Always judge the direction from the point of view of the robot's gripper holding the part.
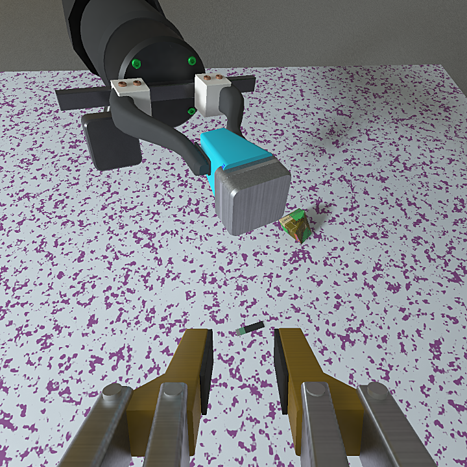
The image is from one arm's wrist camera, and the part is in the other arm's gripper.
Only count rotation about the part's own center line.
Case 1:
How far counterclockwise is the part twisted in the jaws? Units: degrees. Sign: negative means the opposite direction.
-6
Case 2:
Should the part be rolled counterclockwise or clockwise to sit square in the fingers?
Counterclockwise
